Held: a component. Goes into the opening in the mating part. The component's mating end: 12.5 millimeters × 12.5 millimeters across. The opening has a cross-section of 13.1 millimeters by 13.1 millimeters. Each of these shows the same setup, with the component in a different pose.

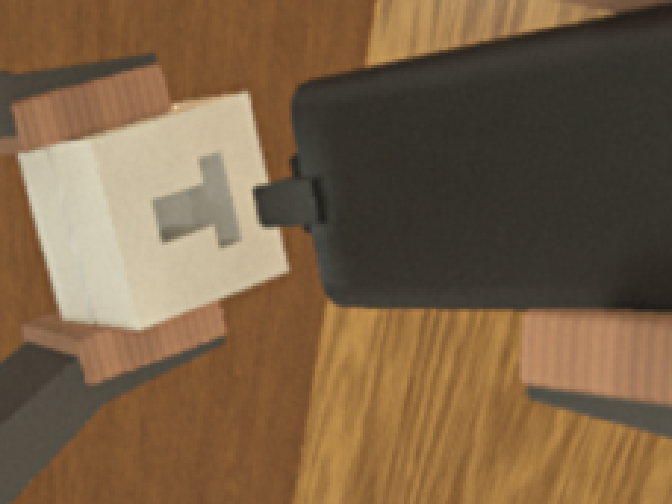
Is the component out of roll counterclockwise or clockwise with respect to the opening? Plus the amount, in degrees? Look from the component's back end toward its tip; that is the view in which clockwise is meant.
3.9° clockwise

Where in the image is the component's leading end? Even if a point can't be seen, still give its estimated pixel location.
[283, 198]

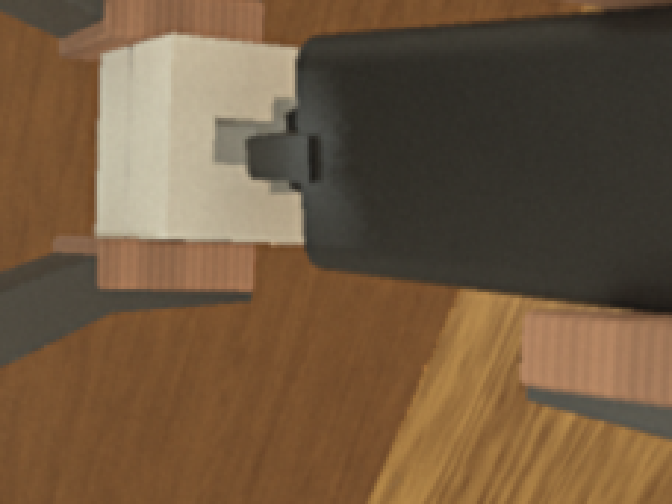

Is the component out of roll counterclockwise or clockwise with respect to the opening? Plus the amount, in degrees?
9.3° counterclockwise

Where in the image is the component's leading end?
[274, 152]

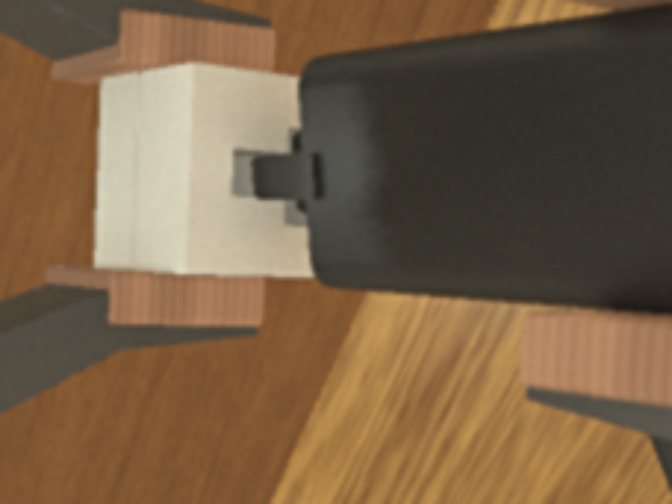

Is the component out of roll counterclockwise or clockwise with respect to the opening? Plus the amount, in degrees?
8.7° counterclockwise

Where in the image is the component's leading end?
[281, 174]

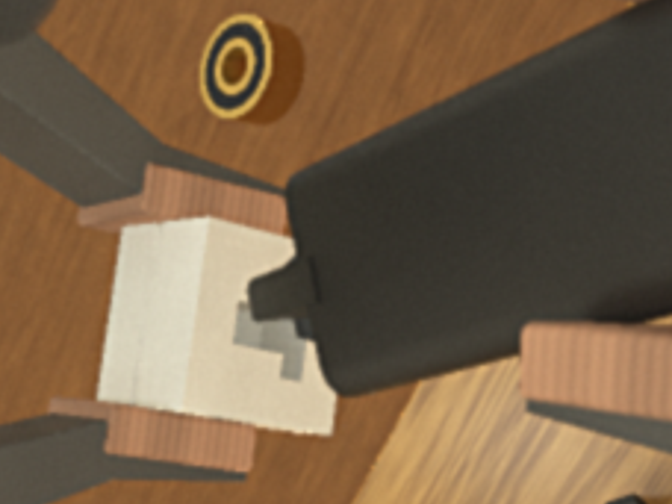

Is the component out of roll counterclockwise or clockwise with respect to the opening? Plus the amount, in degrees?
14.0° counterclockwise

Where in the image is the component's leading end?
[277, 303]

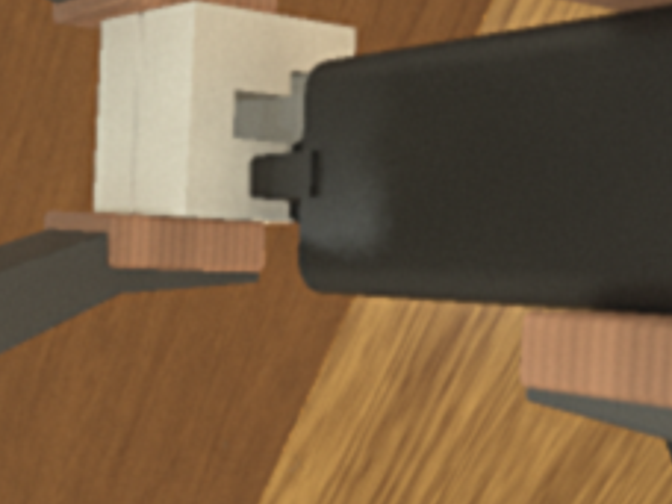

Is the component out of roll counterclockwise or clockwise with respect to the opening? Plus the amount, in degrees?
0.0°

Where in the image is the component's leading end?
[277, 180]
